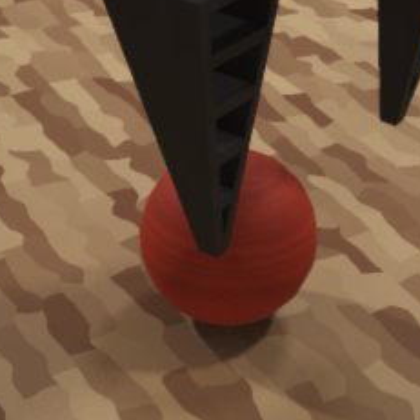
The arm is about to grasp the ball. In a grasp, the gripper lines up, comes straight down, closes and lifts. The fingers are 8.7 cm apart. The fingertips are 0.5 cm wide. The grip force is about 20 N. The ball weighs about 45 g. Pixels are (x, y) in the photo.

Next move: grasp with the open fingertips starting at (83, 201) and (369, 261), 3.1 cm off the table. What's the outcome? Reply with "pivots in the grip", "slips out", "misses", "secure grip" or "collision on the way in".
secure grip
